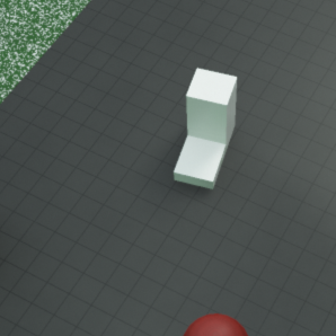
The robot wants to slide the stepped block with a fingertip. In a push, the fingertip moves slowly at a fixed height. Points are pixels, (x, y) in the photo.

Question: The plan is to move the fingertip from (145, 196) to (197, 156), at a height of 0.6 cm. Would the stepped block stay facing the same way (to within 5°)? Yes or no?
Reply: No
